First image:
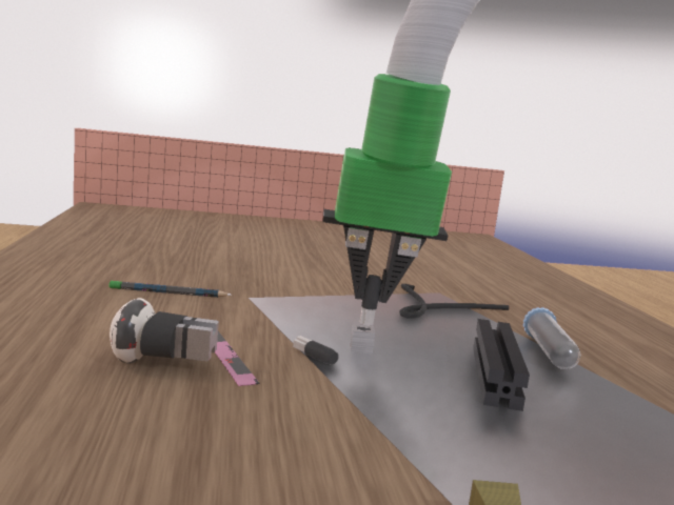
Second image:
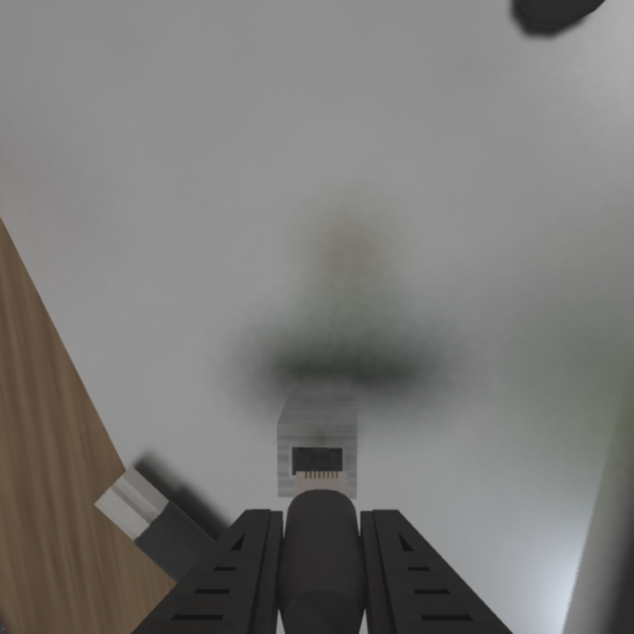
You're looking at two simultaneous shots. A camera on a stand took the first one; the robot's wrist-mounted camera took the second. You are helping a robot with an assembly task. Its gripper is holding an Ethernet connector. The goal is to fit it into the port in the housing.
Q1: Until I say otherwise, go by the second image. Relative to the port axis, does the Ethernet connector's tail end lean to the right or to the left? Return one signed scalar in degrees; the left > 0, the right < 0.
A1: -2.9

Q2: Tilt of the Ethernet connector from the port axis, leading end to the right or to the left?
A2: Left

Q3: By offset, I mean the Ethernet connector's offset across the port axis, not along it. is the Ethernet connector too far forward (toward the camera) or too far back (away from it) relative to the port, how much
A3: too far back, 2.7 mm

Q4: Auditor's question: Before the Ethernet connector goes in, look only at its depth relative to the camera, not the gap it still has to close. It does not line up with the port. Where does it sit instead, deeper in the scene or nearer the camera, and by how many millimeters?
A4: Deeper in the scene, 2.7 mm
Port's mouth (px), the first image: (363, 328)
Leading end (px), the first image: (366, 323)
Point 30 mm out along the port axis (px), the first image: (367, 296)
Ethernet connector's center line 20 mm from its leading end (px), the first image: (369, 302)
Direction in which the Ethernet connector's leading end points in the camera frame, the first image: [-0.16, 0.97, 0.21]
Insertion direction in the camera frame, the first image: [-0.11, 0.97, 0.21]
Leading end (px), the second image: (321, 484)
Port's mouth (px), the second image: (317, 461)
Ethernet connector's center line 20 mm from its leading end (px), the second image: (321, 531)
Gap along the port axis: 6.1 mm
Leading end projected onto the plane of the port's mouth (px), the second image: (322, 473)
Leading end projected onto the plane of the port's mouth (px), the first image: (365, 329)

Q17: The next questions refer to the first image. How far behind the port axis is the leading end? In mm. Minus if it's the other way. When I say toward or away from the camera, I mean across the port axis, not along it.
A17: -2.7
